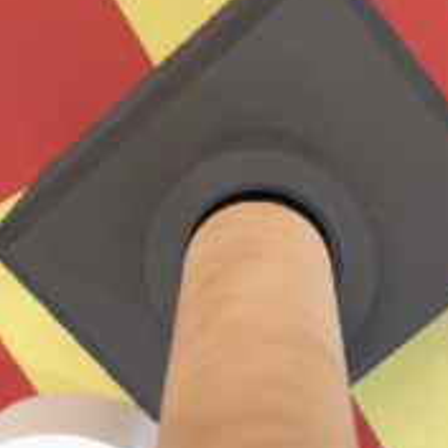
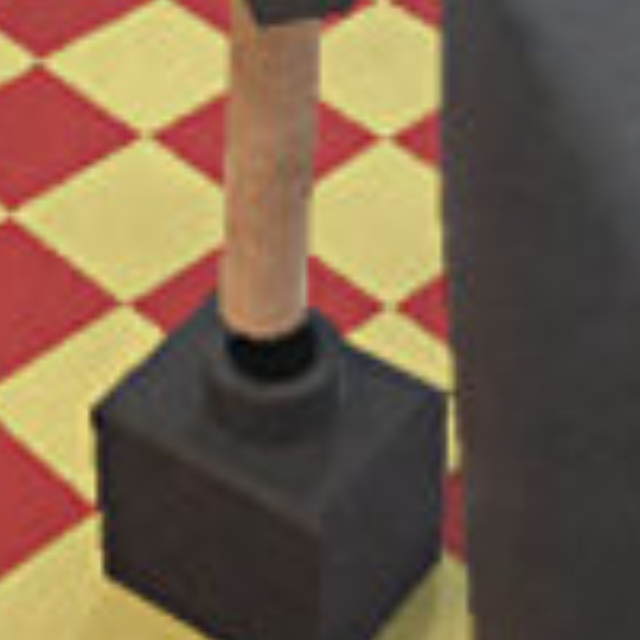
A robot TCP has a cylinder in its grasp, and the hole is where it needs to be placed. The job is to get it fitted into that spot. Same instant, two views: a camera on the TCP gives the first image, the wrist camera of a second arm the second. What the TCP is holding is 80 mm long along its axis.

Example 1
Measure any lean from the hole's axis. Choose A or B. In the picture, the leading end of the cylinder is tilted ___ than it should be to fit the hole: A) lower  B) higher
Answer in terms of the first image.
B

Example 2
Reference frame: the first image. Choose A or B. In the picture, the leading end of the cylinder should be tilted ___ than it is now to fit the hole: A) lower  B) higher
A

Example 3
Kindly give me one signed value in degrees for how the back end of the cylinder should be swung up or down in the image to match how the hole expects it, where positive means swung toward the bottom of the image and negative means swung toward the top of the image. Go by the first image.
-3°

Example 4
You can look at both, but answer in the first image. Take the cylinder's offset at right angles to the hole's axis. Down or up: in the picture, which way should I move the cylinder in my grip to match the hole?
down

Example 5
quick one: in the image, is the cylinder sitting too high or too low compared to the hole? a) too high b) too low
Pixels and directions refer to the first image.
a
